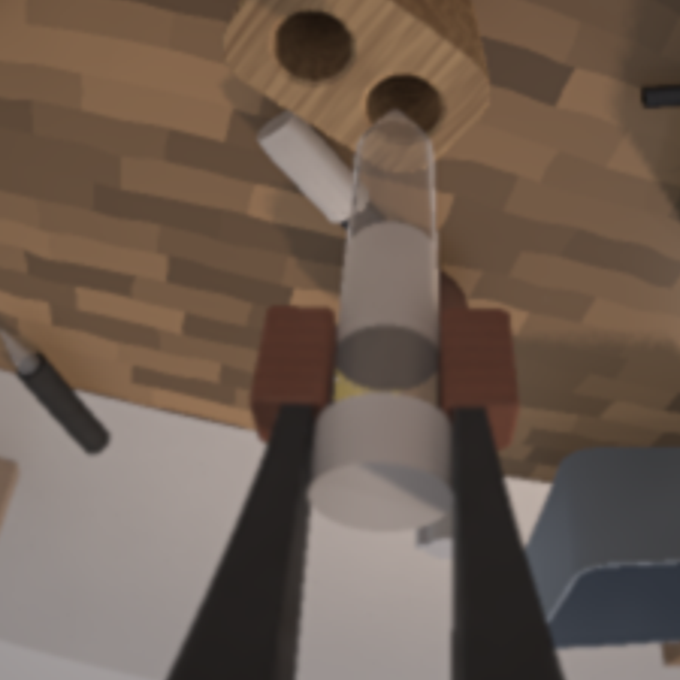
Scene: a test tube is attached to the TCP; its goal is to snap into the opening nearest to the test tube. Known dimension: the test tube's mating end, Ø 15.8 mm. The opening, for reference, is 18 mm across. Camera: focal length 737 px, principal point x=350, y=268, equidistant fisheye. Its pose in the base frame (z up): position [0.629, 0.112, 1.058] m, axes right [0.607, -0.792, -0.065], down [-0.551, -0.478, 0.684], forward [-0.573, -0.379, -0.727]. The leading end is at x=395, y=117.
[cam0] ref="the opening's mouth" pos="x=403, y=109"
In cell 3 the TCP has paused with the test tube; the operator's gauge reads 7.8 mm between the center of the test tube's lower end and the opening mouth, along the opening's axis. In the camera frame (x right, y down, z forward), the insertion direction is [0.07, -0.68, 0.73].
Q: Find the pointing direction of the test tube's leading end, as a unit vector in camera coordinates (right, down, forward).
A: [0.07, -0.68, 0.73]
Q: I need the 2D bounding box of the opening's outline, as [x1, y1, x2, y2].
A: [365, 75, 442, 141]
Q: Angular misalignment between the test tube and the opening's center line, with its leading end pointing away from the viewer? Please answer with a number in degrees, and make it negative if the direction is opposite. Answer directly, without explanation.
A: 0
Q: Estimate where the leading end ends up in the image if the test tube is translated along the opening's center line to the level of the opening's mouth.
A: x=396, y=100
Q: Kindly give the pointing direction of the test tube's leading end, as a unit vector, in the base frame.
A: [0.00, 0.00, -1.00]
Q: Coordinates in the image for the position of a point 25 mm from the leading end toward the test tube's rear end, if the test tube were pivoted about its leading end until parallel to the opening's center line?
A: x=393, y=184
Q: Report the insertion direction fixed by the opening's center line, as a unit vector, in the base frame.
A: [0.00, 0.00, -1.00]
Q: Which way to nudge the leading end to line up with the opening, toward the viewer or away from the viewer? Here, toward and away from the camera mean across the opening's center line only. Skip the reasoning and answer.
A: Away
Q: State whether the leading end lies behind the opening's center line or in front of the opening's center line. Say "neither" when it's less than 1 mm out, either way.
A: In front
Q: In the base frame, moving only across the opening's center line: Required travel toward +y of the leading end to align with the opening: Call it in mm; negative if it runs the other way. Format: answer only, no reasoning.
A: -2.9
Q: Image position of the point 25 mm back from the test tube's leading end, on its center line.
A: x=393, y=184
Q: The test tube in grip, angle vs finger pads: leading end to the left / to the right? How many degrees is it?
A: 0 degrees
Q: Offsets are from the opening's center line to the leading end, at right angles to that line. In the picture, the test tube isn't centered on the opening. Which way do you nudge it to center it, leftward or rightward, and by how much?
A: Rightward, 1.7 mm
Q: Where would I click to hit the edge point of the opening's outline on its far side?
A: x=402, y=141
